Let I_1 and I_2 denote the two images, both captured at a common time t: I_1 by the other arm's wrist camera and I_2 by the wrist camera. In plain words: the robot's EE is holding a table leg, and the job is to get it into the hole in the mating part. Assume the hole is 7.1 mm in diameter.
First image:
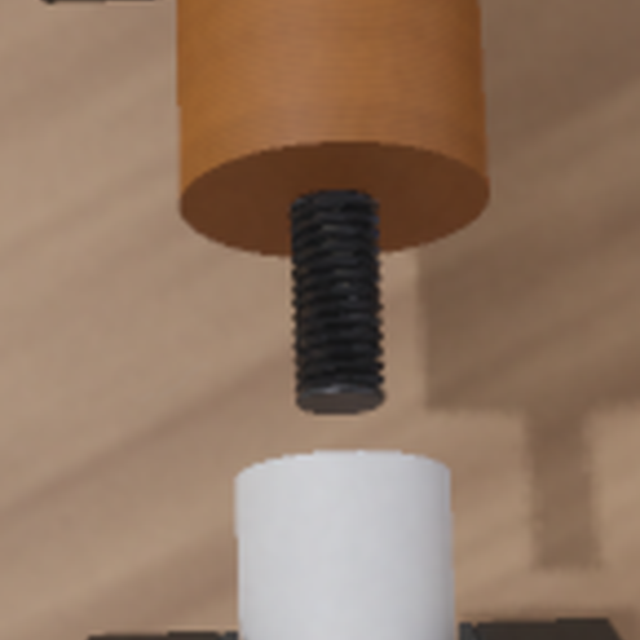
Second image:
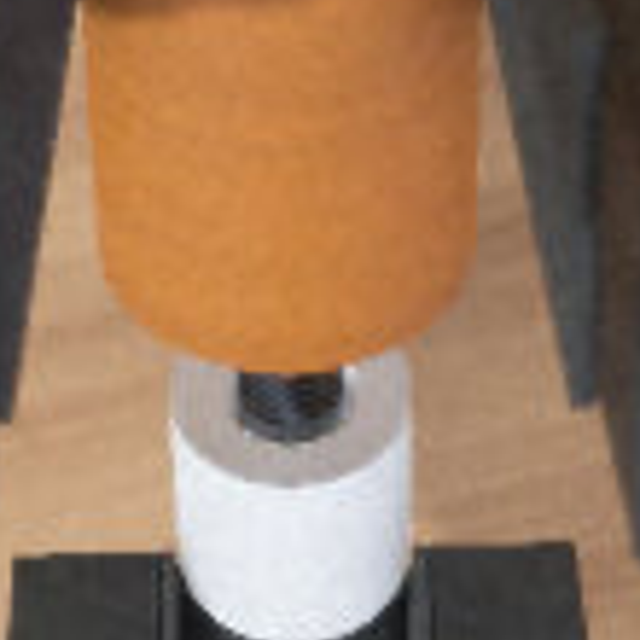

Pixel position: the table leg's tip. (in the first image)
[340, 404]

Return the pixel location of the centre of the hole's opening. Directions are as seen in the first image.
[342, 477]

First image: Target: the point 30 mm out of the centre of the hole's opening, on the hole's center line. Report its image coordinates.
[328, 39]

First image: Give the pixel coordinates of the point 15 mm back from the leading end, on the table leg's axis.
[333, 177]

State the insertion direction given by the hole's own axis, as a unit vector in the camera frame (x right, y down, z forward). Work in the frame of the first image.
[0.03, 0.99, -0.10]

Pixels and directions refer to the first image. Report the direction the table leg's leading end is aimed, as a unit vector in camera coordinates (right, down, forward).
[0.03, 0.99, -0.10]

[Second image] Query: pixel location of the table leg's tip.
[290, 394]

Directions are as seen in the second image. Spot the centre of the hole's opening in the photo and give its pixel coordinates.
[290, 389]

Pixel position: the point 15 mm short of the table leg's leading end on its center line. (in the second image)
[286, 202]

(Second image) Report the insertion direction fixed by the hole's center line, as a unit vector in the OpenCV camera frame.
[0.02, 0.82, 0.57]

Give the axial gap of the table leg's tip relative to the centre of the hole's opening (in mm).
3.9

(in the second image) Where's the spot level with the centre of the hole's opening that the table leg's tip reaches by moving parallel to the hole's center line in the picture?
[291, 440]

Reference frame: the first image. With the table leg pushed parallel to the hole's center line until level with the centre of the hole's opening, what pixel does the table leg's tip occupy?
[342, 464]

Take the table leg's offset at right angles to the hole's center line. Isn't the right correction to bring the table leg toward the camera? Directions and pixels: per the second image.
No

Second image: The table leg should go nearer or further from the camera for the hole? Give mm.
Further, 3.7 mm.
